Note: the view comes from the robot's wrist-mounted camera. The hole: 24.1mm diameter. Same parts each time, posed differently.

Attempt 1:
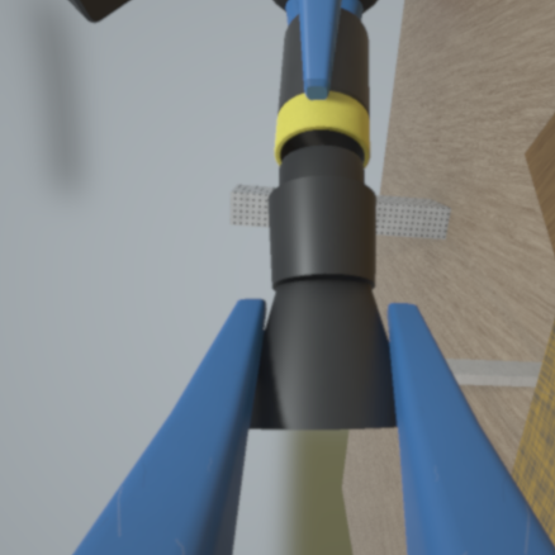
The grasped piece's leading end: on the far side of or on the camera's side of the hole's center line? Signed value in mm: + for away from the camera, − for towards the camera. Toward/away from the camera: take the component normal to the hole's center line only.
-2

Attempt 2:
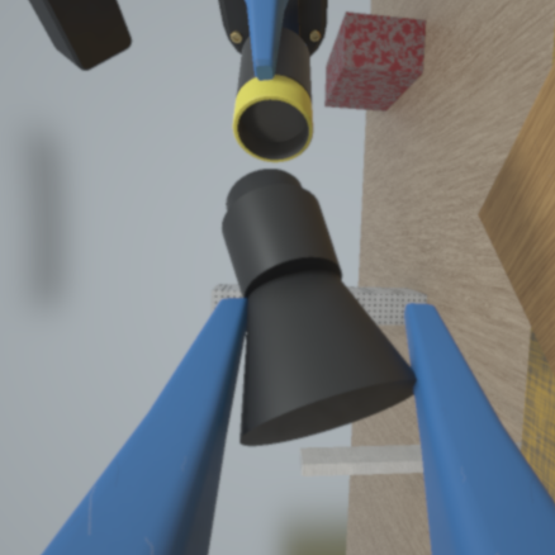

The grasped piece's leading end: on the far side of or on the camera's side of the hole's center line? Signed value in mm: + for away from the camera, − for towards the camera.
+1

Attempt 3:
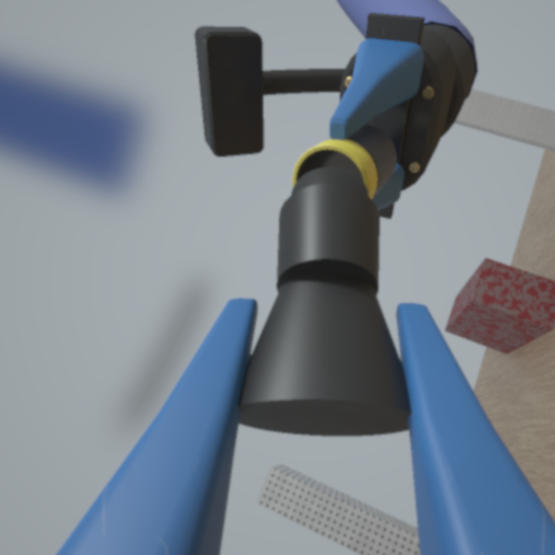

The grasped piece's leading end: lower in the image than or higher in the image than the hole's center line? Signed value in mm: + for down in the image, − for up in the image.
-1

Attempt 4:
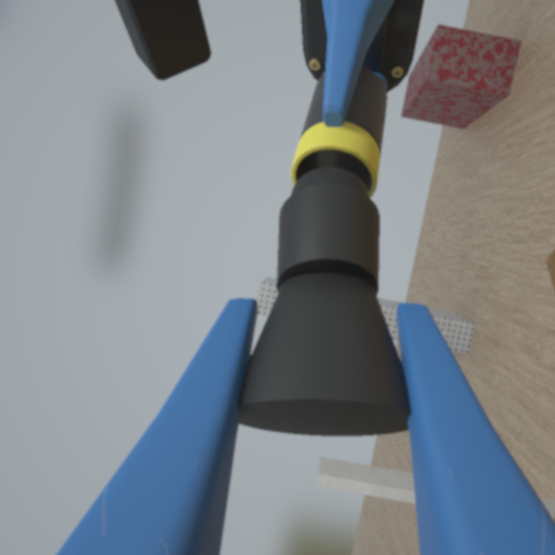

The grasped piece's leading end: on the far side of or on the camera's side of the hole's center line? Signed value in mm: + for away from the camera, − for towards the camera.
0
